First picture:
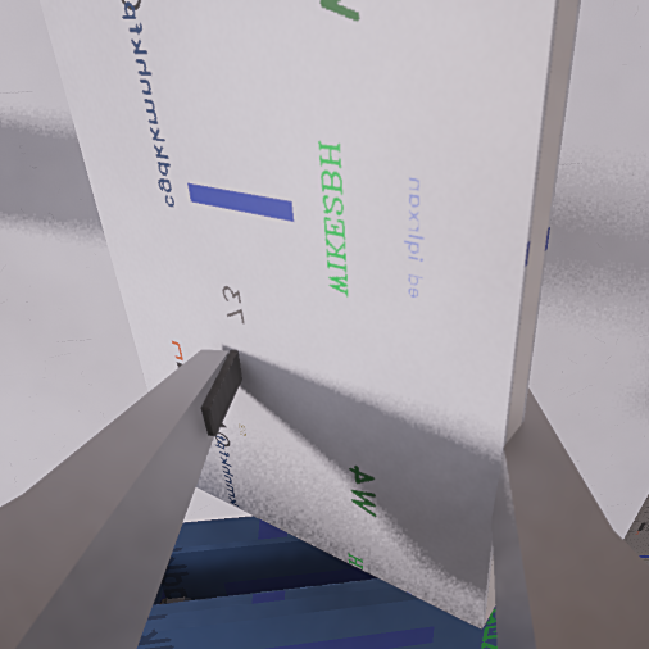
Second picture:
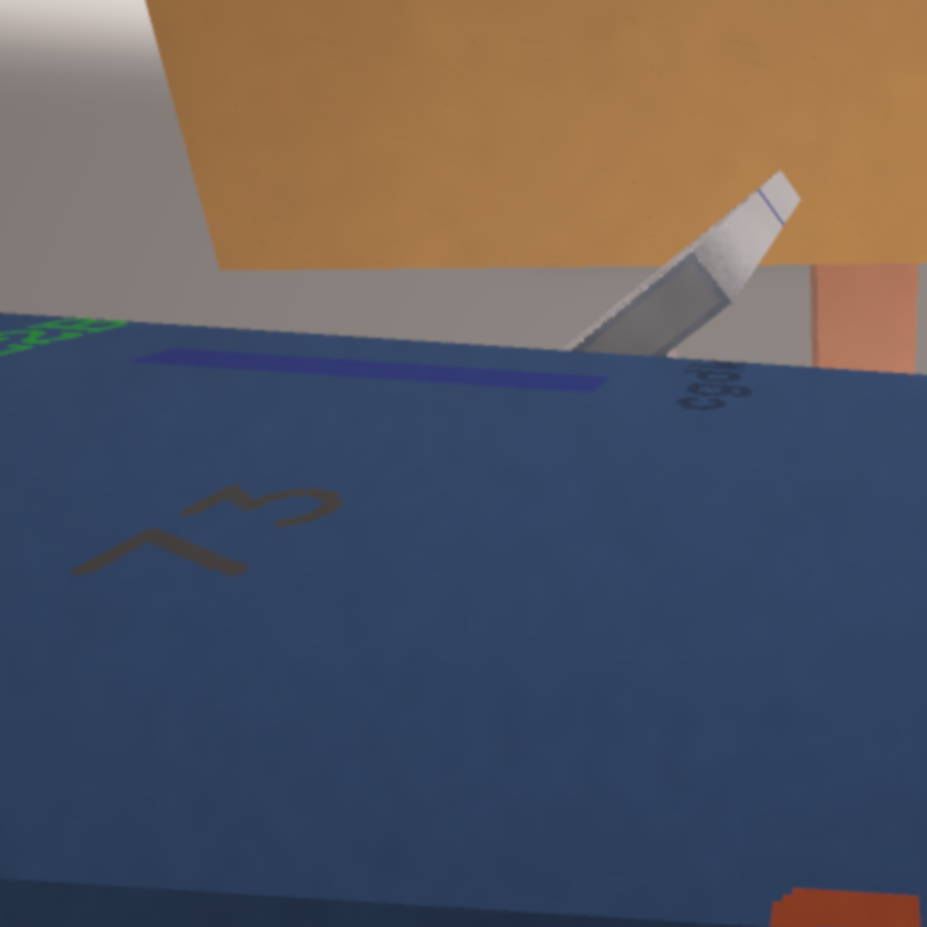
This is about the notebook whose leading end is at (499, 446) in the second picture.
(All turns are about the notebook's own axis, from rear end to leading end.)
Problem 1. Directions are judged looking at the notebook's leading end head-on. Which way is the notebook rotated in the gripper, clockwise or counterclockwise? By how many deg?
28 degrees counterclockwise
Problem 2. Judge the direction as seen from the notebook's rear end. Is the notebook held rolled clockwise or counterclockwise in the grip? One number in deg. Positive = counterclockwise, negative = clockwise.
-28
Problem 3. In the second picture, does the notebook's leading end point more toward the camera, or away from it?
Toward
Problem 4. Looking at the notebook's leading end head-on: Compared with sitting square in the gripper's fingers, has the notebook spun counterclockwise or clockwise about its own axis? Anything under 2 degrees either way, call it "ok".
Counterclockwise
